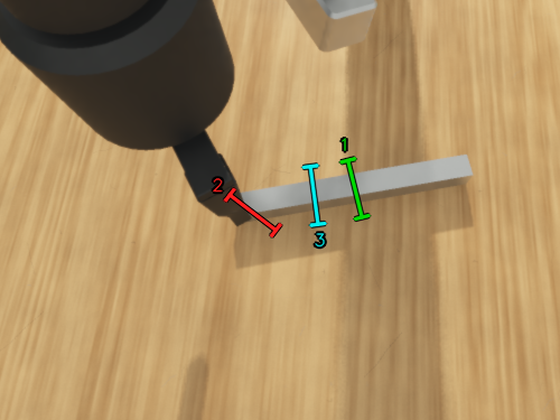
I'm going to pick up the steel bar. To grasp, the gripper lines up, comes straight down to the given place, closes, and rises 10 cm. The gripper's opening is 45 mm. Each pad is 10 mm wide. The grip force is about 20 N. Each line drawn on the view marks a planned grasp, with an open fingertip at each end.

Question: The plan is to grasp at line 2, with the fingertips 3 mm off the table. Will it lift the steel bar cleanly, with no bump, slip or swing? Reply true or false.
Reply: false
